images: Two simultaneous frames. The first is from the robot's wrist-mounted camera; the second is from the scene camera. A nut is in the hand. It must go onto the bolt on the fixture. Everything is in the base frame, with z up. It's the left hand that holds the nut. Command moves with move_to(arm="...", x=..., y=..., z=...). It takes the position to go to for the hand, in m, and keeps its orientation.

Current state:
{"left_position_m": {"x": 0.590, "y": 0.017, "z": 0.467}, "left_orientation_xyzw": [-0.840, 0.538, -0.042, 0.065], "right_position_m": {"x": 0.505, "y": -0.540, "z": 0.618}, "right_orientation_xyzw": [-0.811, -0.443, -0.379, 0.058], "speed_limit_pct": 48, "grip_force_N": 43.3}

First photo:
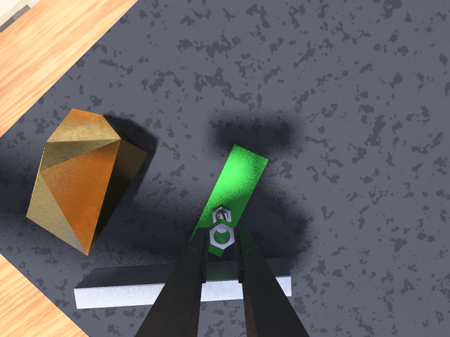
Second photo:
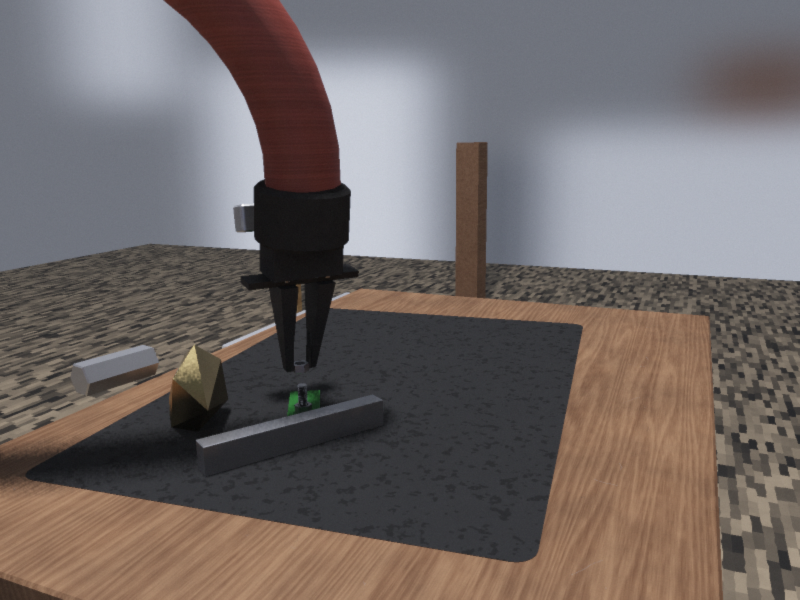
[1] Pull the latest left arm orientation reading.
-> [-0.840, 0.538, -0.042, 0.065]

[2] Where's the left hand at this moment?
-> {"x": 0.590, "y": 0.017, "z": 0.467}
